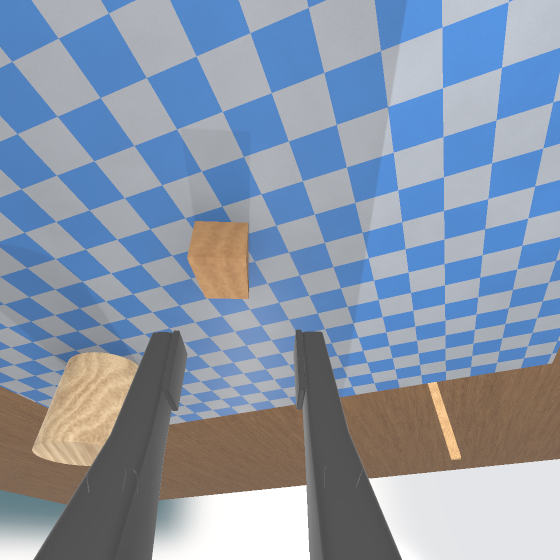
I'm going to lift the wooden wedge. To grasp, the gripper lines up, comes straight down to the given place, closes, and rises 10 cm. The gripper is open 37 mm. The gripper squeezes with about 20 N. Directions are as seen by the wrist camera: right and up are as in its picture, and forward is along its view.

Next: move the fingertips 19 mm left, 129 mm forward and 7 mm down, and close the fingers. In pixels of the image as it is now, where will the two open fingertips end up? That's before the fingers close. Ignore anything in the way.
(207, 319) and (260, 319)

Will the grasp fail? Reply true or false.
true

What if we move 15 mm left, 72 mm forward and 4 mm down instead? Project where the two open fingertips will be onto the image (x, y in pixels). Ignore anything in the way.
(191, 326) and (260, 326)

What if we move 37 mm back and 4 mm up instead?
(140, 351) and (300, 350)
